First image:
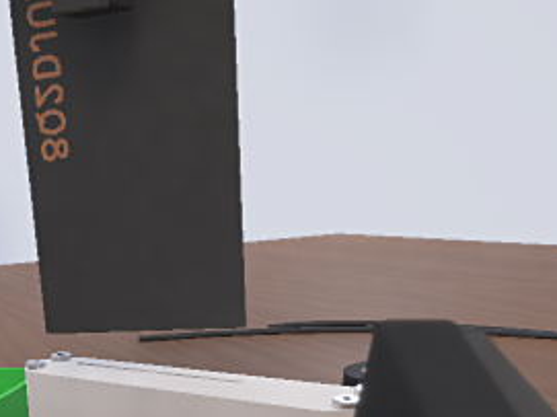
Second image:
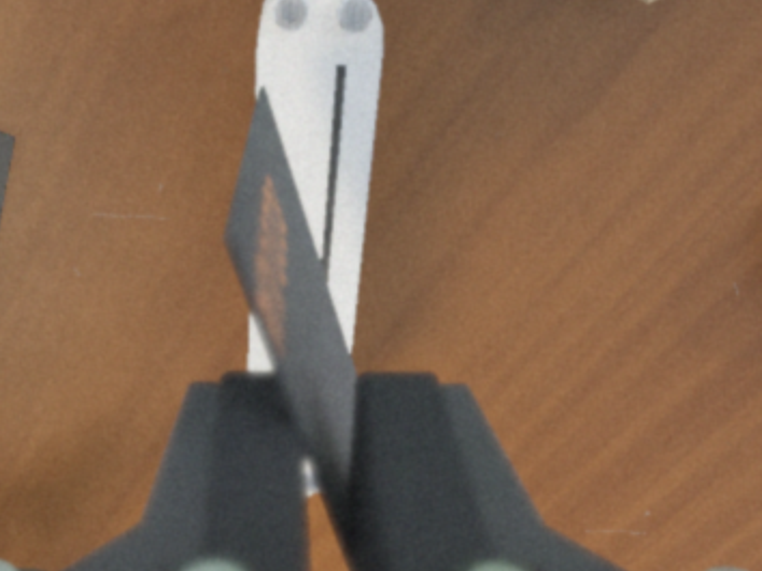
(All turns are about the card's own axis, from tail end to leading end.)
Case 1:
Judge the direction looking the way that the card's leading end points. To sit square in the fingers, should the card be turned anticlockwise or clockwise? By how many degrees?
clockwise, 20°
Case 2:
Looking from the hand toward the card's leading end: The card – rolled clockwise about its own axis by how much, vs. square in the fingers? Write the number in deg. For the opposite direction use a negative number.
-20
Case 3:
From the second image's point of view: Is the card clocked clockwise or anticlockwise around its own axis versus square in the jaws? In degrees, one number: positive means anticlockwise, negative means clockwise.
20
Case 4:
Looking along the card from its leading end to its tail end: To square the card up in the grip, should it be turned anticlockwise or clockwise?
anticlockwise
